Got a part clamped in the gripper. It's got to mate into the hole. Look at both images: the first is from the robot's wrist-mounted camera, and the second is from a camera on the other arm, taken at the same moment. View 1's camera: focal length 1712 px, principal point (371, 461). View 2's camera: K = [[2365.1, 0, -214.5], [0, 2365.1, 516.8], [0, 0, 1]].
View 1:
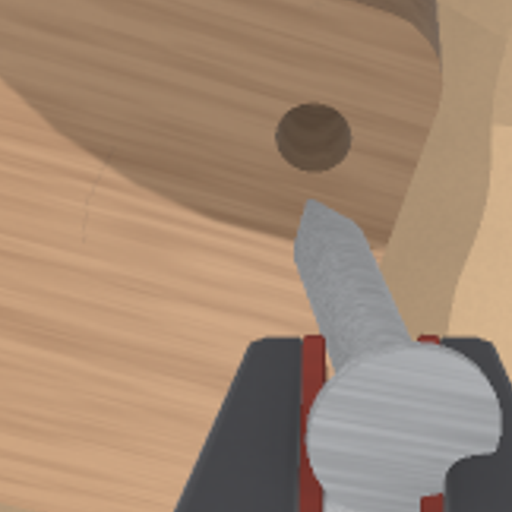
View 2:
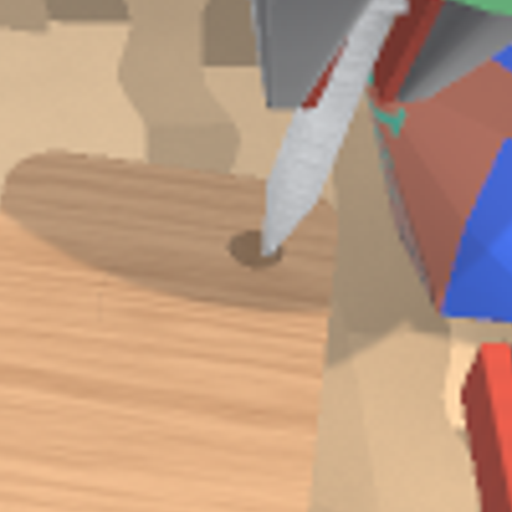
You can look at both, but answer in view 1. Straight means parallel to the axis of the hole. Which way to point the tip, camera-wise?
Toward the camera.
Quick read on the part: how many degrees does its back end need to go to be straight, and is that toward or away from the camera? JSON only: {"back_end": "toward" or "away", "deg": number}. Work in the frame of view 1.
{"back_end": "away", "deg": 5}
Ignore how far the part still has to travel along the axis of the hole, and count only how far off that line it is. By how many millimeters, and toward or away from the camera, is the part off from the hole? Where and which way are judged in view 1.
4 mm away from the camera.
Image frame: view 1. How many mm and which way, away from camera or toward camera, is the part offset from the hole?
4 mm away from the camera.
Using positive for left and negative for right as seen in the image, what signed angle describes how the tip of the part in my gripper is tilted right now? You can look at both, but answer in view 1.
11°
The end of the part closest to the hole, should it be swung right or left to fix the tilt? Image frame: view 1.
It should be swung right.
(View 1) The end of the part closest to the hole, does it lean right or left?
It leans left.
